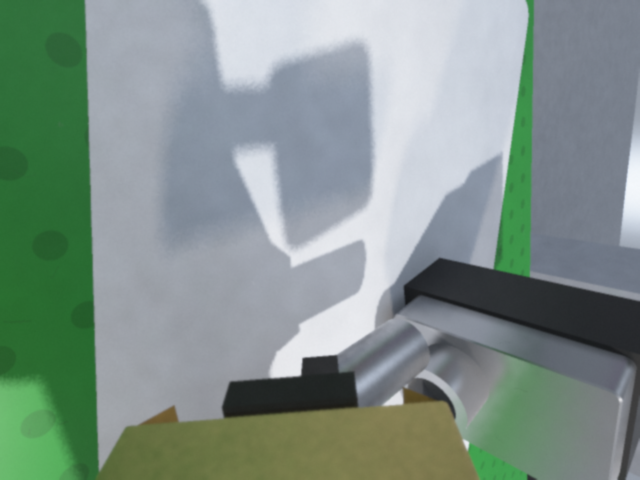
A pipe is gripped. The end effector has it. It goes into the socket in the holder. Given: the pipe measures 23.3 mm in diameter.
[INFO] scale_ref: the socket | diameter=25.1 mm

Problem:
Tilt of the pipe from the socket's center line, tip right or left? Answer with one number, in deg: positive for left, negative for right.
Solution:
-4
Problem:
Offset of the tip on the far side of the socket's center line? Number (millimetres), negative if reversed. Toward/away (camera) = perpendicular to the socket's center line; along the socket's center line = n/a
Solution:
-32.9
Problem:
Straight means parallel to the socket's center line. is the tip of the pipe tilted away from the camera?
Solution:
yes
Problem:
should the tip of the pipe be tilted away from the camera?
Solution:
no
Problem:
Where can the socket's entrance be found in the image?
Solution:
(430, 401)
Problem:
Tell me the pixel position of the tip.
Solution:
(404, 345)
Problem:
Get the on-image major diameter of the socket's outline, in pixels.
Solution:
60 px
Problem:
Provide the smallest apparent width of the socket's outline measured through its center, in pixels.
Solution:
32 px
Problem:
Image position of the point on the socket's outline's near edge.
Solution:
(443, 390)
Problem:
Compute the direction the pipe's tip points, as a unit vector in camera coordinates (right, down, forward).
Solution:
[0.71, -0.27, 0.65]
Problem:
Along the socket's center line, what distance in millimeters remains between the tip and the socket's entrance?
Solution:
13.4 mm
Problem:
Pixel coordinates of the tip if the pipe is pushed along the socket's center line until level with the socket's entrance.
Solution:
(422, 328)
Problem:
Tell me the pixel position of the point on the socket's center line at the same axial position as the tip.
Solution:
(414, 420)
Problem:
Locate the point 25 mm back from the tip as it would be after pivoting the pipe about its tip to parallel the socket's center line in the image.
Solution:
(365, 382)
